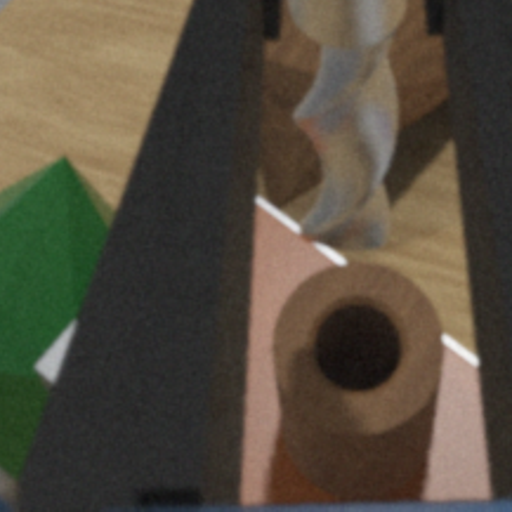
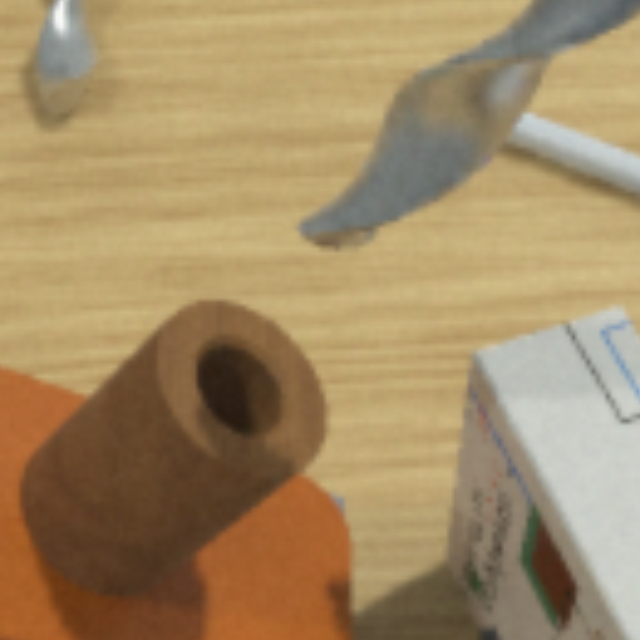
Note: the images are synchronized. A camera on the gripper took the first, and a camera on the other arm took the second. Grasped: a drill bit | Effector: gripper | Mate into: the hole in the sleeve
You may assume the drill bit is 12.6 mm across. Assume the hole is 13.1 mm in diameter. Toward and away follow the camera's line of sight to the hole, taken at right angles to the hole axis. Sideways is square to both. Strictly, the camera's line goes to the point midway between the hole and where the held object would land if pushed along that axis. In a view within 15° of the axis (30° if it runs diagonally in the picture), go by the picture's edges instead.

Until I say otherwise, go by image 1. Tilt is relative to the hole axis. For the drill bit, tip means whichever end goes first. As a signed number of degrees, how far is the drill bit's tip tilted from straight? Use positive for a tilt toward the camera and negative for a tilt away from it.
+2°

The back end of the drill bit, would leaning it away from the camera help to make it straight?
No

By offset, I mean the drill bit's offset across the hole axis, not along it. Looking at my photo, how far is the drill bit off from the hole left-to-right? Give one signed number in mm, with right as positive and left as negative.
-2 mm

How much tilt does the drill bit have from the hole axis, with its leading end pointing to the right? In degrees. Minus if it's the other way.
-1

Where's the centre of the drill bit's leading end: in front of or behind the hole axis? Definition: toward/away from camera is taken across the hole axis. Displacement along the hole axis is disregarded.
Behind
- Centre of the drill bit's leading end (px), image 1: [343, 231]
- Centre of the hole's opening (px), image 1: [358, 345]
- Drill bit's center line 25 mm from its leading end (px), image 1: [345, 145]
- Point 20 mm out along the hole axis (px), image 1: [358, 297]
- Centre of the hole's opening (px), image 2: [244, 386]
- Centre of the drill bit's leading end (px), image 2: [338, 229]
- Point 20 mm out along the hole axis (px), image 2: [336, 306]
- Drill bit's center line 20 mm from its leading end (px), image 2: [442, 126]
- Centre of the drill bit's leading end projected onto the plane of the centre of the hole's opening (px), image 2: [208, 348]
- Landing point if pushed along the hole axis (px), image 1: [345, 303]
